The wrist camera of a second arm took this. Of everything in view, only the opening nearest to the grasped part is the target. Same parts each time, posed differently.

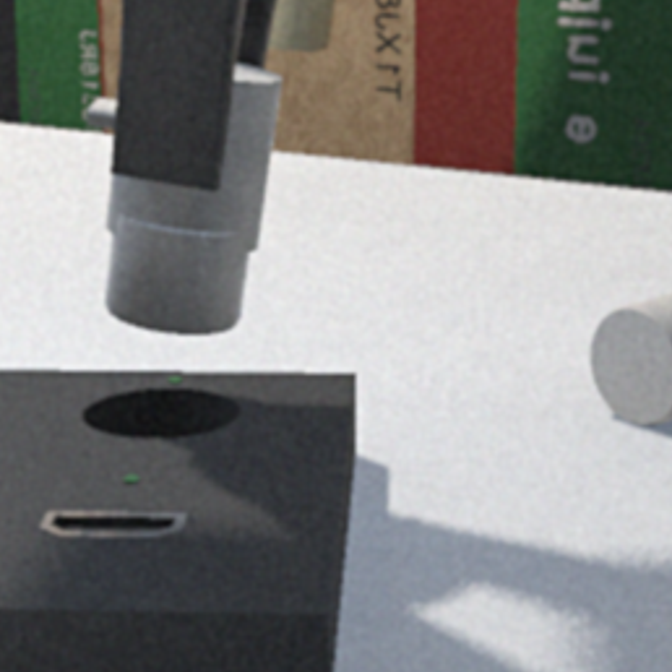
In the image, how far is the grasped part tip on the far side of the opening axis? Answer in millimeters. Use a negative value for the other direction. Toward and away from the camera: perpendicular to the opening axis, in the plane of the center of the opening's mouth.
4.7

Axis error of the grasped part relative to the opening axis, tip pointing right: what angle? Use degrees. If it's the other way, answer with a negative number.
-8

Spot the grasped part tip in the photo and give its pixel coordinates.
(172, 314)

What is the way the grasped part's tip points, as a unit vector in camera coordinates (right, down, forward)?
[-0.14, 0.96, 0.26]

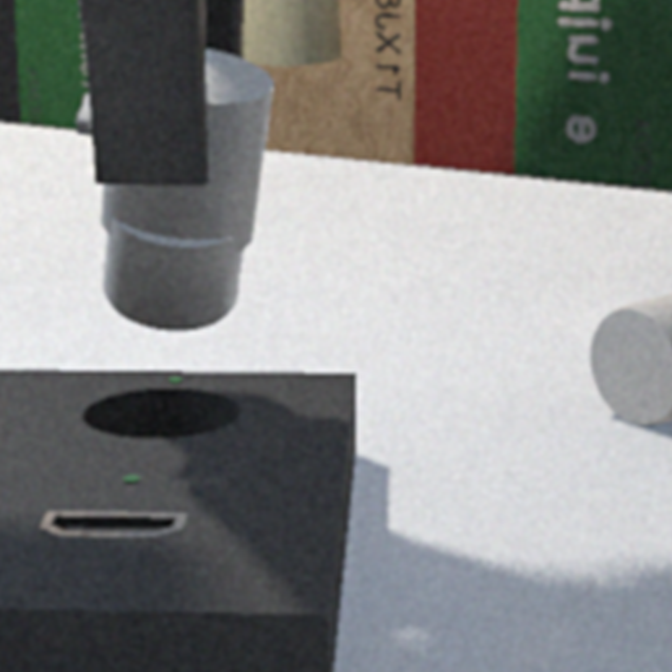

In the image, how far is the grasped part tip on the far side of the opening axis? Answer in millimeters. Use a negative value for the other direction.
9.0

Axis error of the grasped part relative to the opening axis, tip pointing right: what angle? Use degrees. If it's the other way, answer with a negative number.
-6

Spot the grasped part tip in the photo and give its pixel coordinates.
(170, 294)

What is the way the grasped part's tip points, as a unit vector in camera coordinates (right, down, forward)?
[-0.13, 0.83, 0.54]

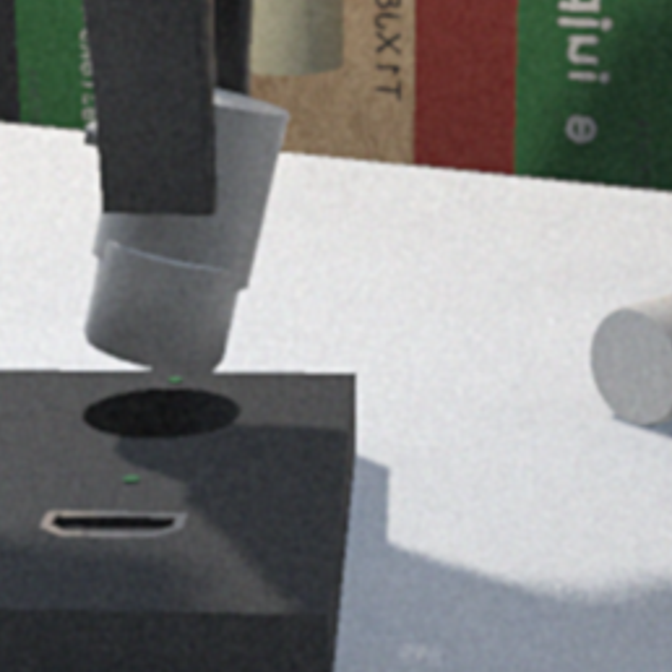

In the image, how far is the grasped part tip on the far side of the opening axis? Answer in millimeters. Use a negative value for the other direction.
-6.2

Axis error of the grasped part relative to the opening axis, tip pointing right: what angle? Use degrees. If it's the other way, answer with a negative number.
-13

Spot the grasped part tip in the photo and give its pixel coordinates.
(152, 349)

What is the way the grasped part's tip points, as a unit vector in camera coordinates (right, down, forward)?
[-0.23, 0.95, 0.20]
